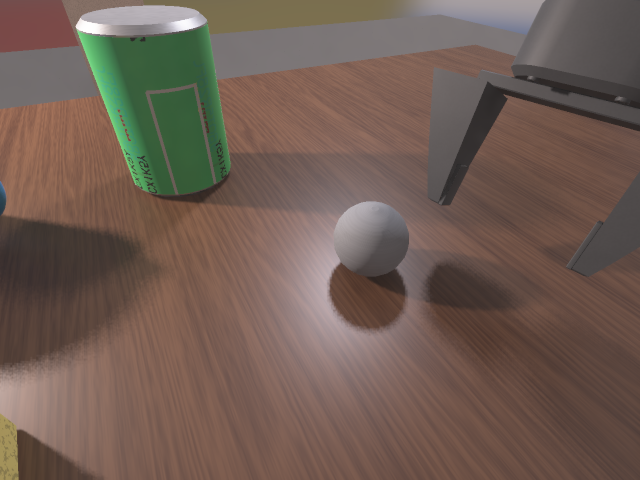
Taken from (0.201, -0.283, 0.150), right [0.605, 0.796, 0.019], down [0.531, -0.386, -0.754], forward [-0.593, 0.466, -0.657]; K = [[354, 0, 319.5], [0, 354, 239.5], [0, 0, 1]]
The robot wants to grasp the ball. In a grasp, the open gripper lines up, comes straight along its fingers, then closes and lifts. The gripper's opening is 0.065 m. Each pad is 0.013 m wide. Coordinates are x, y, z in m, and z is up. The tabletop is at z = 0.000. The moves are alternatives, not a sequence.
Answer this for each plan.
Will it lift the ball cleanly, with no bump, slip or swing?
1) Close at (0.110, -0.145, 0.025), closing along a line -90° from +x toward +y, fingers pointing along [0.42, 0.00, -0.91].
No.
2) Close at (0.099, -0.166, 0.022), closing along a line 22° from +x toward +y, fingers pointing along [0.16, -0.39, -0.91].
Yes.
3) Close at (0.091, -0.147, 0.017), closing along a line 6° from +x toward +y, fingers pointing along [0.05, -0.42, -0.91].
No.
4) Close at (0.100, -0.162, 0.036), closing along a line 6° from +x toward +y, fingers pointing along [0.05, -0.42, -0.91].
No.
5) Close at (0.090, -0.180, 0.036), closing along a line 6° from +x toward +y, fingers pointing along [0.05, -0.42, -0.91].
No.
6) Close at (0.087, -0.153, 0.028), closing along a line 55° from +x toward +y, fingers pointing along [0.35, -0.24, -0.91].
No.
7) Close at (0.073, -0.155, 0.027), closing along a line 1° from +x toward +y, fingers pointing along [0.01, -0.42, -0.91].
No.
